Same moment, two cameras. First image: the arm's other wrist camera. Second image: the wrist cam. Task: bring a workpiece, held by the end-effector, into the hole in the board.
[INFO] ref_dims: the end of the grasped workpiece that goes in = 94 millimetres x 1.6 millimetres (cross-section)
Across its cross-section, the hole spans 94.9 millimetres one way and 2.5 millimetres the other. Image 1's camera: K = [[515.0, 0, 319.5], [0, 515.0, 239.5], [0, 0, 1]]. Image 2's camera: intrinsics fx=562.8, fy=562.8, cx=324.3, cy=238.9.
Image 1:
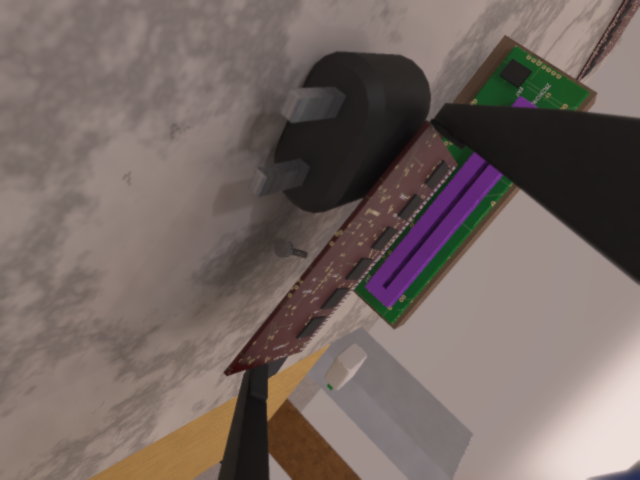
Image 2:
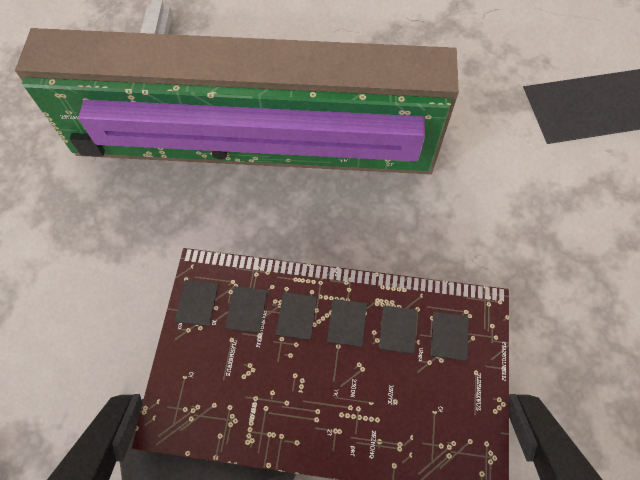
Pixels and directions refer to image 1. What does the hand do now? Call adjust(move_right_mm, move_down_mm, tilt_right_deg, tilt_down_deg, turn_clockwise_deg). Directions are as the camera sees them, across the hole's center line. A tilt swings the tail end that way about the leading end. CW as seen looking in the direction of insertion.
adjust(20.9, -22.8, -2, 4, 0)
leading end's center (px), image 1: (374, 261)
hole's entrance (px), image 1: (450, 207)
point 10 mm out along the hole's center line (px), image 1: (445, 205)
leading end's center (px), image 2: (343, 268)
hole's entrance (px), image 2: (252, 140)
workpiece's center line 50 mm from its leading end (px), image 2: (319, 452)
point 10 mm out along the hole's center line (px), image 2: (249, 167)
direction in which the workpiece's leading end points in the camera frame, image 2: [0.13, -0.90, 0.41]
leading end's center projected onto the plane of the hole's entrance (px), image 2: (349, 148)
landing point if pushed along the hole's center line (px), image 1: (403, 258)
